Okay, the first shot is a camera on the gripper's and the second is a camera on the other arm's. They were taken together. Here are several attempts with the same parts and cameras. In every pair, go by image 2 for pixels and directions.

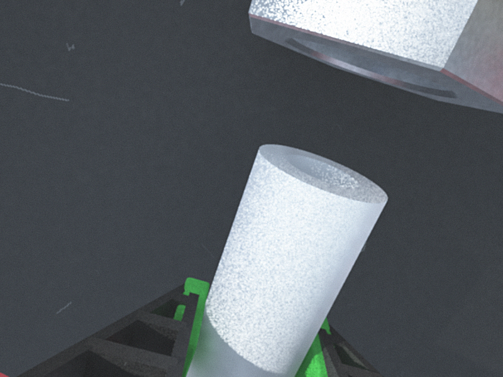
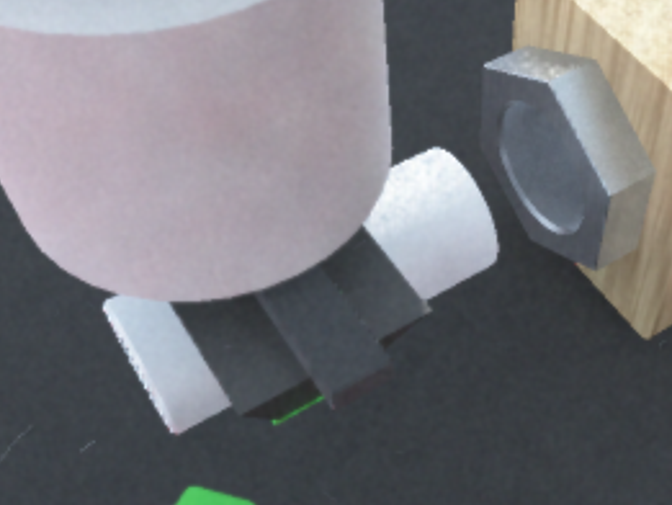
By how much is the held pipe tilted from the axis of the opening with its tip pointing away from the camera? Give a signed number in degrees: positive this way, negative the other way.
0
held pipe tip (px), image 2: (460, 208)
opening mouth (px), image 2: (538, 168)
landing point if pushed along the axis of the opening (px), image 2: (538, 168)

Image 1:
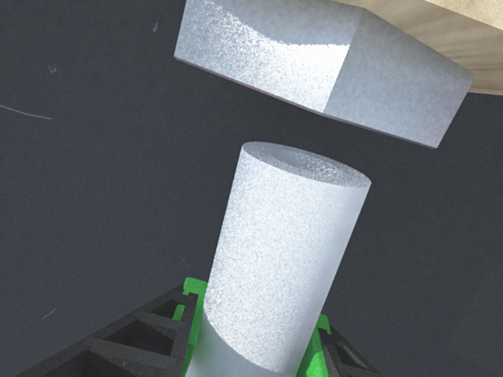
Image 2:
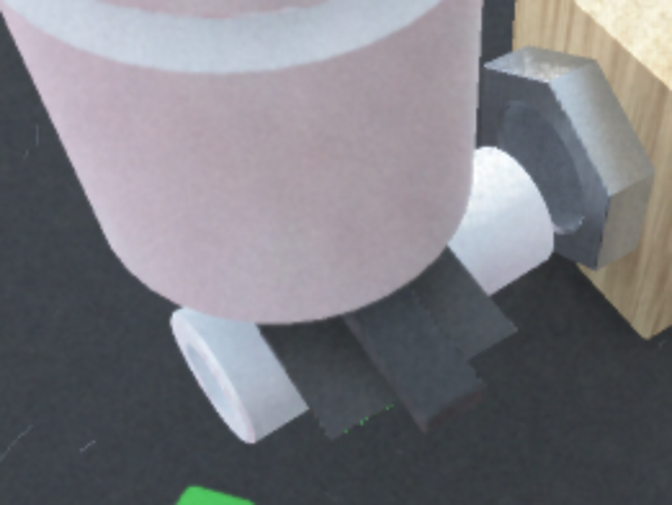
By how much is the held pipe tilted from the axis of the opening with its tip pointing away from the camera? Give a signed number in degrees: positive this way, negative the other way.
+4
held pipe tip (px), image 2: (511, 205)
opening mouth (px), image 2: (538, 168)
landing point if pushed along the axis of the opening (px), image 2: (553, 183)
